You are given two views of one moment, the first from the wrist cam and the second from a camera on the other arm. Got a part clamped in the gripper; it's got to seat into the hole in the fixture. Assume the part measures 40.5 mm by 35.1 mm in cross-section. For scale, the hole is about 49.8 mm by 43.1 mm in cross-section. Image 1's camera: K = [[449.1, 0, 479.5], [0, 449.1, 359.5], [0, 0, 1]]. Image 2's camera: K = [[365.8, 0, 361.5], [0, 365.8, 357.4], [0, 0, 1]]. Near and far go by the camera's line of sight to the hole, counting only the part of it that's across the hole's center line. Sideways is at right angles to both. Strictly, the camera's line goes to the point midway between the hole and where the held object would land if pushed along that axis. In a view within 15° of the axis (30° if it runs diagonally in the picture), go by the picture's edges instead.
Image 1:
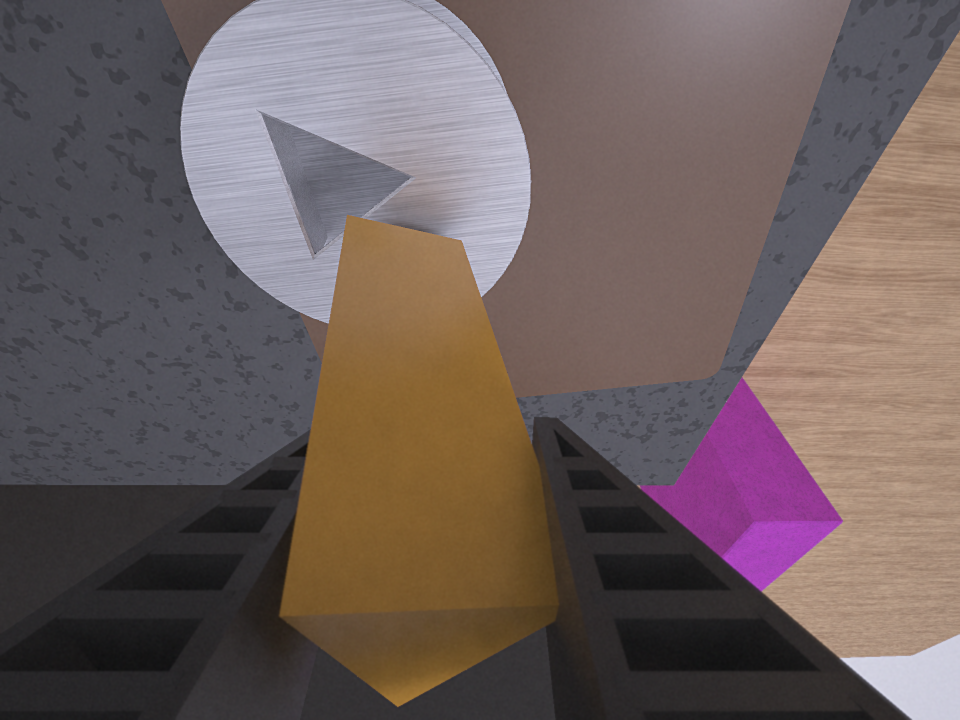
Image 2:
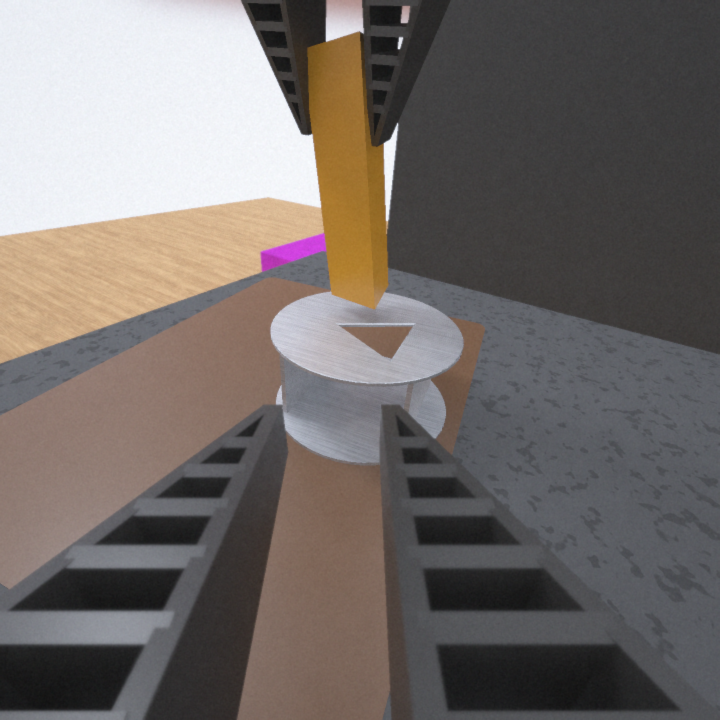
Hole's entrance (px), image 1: [330, 187]
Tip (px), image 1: [400, 258]
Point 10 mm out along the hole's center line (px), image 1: [323, 199]
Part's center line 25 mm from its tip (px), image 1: [402, 291]
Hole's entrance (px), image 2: [380, 334]
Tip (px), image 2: [364, 295]
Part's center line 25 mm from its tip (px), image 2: [362, 258]
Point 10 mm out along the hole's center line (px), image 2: [382, 319]
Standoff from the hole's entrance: 12 mm
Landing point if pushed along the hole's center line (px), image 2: [363, 312]
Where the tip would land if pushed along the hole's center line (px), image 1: [402, 243]

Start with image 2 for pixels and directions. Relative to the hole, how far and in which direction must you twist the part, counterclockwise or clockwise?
Twist it 7° clockwise.

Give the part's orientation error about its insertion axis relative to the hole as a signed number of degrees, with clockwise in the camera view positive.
-7°

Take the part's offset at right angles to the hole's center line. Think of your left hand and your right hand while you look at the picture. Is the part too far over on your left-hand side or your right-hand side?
It's too far over on the left-hand side.

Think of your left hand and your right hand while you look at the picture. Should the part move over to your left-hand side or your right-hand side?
It should move over to the right-hand side.

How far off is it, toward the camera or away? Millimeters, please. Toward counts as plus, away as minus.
-29 mm

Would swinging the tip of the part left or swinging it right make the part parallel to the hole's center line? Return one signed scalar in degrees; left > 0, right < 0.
8

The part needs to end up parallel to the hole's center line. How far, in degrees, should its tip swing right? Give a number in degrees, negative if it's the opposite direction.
-8
